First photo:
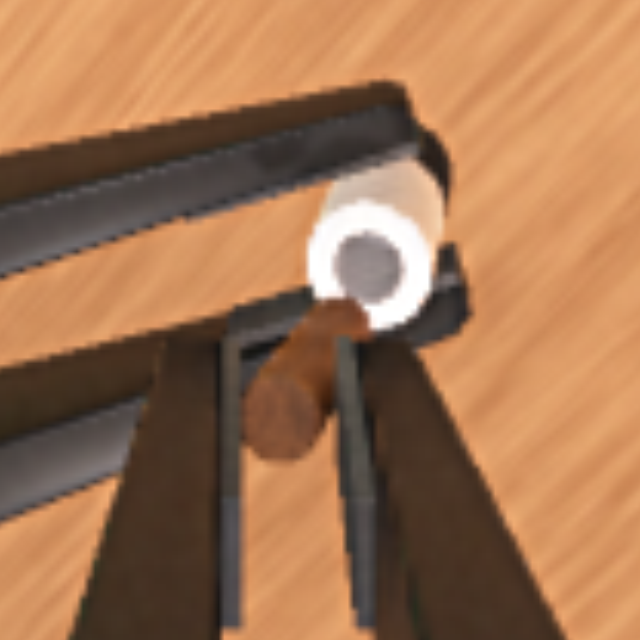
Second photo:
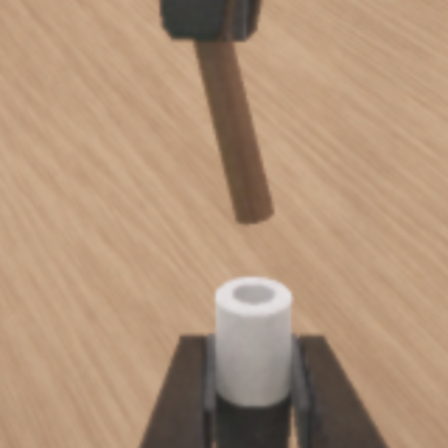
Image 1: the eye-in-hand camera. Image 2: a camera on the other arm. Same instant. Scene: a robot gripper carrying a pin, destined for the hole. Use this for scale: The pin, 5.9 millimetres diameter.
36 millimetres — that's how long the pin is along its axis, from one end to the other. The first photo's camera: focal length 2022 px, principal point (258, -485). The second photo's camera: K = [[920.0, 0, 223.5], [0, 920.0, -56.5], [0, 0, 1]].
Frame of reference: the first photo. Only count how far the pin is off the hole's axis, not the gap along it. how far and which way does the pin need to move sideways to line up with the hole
1 mm right
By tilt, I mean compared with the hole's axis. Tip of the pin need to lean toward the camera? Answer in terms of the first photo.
Yes
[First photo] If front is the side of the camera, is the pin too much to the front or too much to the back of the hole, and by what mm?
Too much to the back, 1 mm.
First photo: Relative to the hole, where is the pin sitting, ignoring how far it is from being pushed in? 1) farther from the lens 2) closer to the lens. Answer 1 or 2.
1
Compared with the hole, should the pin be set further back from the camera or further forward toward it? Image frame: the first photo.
Further forward
